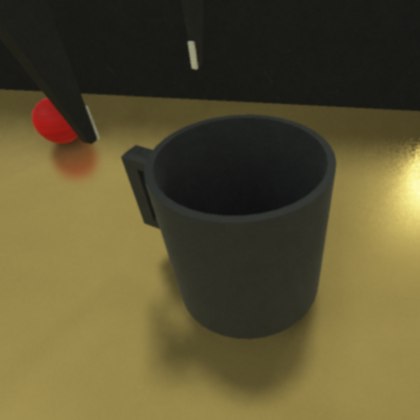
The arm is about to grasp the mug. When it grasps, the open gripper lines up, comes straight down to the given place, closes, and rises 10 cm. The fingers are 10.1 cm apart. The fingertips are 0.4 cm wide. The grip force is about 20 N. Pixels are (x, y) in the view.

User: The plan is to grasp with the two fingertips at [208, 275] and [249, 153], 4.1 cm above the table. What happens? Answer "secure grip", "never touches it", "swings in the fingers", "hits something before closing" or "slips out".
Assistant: hits something before closing
